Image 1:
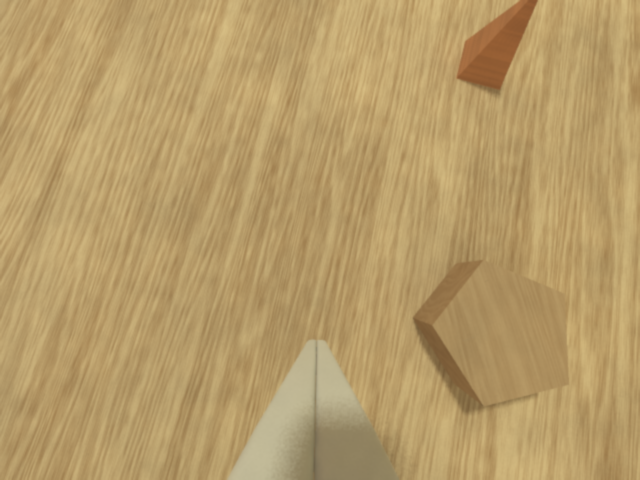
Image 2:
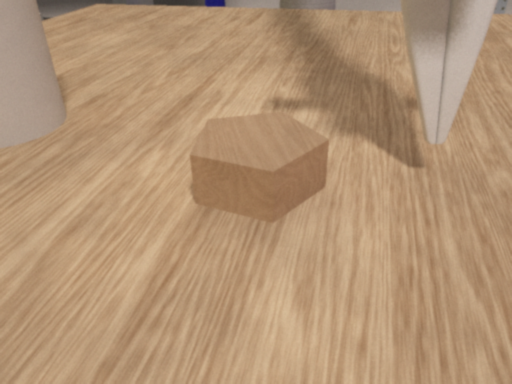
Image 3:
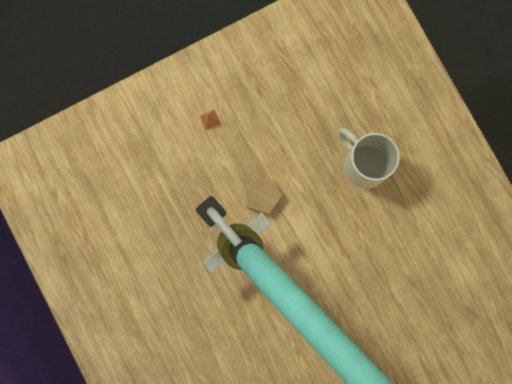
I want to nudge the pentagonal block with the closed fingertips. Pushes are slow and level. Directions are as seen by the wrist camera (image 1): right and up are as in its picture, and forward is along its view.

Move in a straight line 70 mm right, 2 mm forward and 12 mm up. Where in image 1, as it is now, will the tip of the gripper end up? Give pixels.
(458, 318)

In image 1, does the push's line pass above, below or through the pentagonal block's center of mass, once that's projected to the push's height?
Above it

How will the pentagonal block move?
It slides, and turns clockwise by about 10° (seen from above).

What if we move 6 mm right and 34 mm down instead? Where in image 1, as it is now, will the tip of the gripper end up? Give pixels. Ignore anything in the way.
(329, 413)
